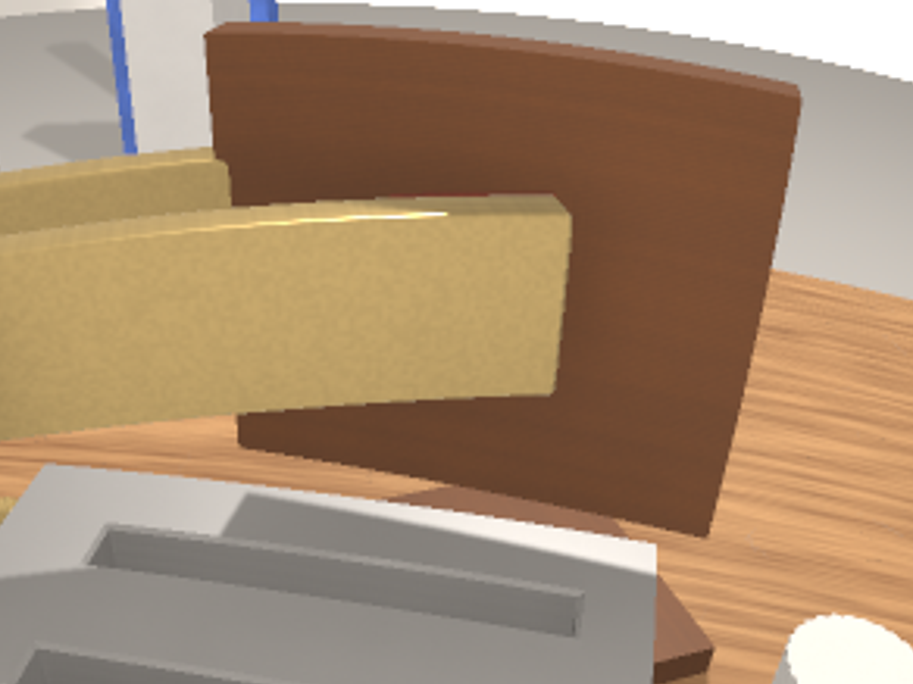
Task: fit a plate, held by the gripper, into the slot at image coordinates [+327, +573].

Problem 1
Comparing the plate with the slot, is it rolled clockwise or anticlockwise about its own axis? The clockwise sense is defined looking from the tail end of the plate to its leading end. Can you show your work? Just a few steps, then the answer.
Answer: Across its leading end, its midline runs from (247, 435) to (708, 525)
Matched to the slot, that would run from (241, 445) to (708, 513)
So it's rolled about 5° clockwise
=> clockwise
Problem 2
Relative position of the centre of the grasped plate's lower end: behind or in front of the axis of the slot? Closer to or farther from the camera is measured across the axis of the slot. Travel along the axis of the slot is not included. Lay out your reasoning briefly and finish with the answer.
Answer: Leading end at (472, 474), slot at (327, 573)
Gap along the axis ≈ 8.1 mm
Pushed straight in, it lands at (468, 522)
Its miss has a component of 56.7 px away from the viewer
Scale that way ≈ 4.7 px/mm
Offset = 56.7 / 4.7 = 12.1 mm
=> behind
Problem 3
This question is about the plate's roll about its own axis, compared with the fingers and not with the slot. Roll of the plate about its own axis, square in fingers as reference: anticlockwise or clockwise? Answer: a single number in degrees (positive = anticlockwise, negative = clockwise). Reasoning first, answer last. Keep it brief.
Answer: Across its leading end, its midline runs from (247, 435) to (708, 525)
Square in the fingers, that would run from (231, 493) to (692, 464)
So it's rolled about 25° clockwise
=> -25
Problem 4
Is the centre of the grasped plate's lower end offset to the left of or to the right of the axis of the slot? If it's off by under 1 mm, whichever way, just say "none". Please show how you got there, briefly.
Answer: Leading end at (472, 474), slot at (327, 573)
Gap along the axis ≈ 8.1 mm
Pushed straight in, it lands at (468, 522)
Its miss has a component of 139.4 px to the right
Scale that way ≈ 7.52 px/mm
Offset = 139.4 / 7.52 = 18.5 mm
=> right
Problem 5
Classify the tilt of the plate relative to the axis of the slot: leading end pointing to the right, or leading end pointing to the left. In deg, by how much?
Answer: 0°
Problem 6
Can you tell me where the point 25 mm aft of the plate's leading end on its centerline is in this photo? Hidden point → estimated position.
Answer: (484, 306)
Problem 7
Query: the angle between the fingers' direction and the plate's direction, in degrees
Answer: 90°
